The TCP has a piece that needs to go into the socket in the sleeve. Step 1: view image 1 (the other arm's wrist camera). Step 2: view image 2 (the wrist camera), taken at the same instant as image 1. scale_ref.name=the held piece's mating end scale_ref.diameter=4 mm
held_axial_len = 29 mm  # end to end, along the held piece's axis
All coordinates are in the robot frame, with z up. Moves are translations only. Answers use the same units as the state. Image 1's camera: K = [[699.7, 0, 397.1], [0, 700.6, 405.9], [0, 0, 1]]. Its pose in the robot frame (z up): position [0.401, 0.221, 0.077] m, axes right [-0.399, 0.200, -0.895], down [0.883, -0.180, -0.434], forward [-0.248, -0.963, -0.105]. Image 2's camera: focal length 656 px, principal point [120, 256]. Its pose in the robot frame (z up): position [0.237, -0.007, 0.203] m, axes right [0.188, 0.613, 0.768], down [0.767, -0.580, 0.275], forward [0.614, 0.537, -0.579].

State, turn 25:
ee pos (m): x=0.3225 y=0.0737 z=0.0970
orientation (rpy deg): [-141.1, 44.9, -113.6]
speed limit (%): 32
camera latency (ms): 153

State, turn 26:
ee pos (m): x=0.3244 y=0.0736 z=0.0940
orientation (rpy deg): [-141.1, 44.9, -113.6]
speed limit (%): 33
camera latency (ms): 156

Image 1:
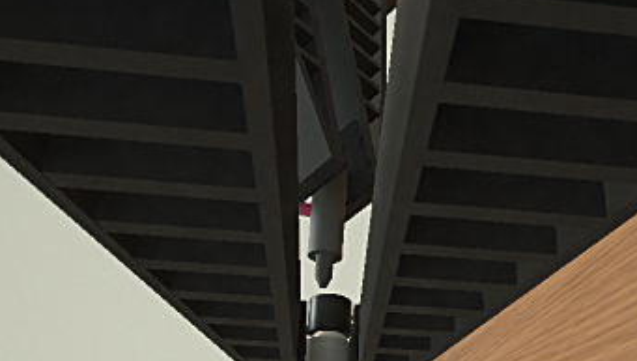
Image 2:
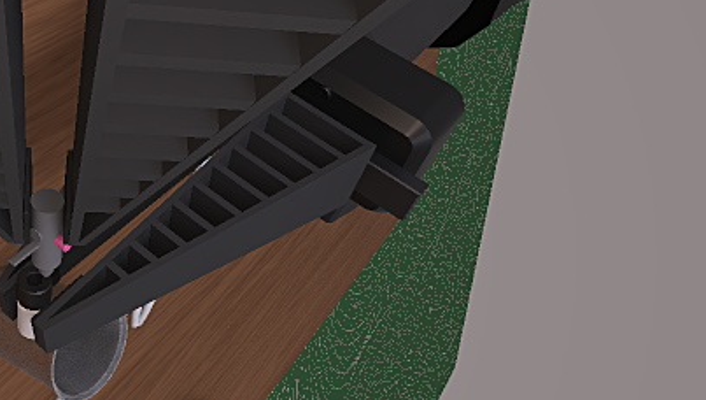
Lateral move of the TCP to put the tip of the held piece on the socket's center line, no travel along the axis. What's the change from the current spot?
x=-0.0008 y=-0.0020 z=-0.0021

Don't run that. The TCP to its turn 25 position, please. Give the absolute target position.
x=0.3225 y=0.0737 z=0.0970
